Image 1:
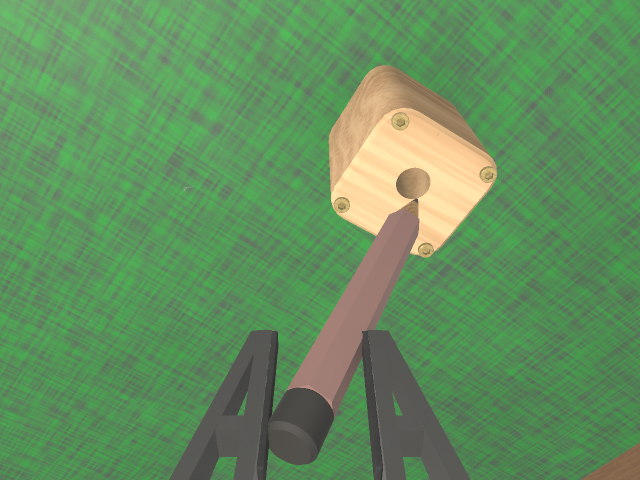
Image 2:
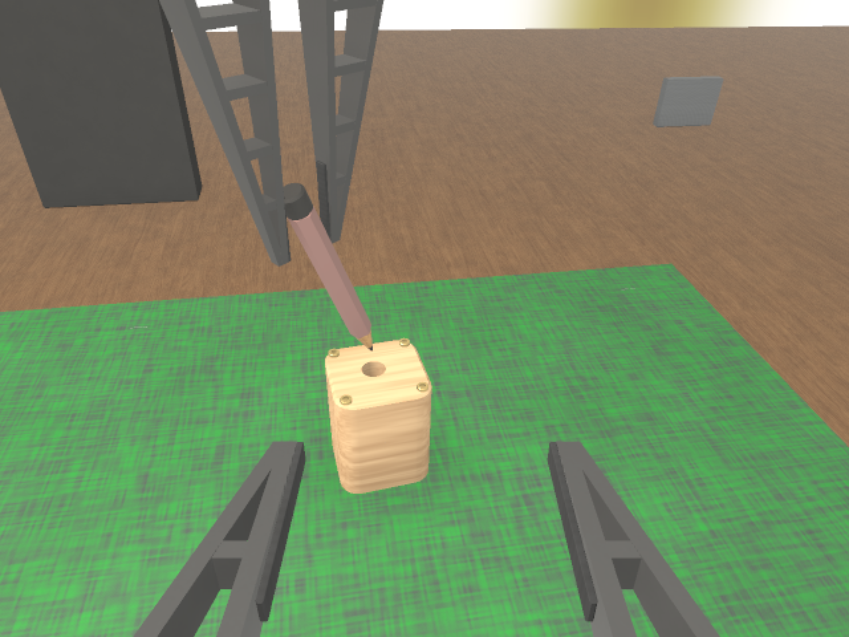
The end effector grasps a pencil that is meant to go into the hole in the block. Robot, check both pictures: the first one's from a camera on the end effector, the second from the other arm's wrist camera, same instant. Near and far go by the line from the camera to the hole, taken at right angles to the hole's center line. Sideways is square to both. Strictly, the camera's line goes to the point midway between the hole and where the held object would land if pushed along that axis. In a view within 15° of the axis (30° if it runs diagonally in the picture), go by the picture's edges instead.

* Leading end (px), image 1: (416, 199)
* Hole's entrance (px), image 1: (413, 183)
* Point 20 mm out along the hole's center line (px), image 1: (422, 210)
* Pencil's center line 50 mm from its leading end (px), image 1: (373, 282)
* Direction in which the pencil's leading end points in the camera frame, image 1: [0.37, -0.47, 0.80]
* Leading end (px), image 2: (371, 350)
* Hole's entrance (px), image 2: (373, 368)
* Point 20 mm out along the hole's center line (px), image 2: (372, 337)
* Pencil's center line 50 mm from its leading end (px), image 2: (338, 285)
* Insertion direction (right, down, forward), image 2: [-0.02, 0.81, 0.58]
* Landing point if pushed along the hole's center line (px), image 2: (372, 369)
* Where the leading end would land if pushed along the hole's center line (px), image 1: (411, 183)
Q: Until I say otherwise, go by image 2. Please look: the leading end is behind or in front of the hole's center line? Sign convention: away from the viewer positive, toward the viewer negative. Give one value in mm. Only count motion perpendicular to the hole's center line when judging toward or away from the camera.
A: -0.6
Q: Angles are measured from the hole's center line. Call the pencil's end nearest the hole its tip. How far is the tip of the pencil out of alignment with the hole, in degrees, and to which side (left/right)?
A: 16 degrees, right
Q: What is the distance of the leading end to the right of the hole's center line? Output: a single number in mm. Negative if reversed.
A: -0.6
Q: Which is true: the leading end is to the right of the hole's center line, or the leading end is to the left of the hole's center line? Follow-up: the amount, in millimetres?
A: Left, 0.6 mm
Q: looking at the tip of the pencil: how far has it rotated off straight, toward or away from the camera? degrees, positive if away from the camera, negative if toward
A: +15°
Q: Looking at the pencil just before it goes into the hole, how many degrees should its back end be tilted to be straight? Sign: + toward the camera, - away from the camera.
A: -15°
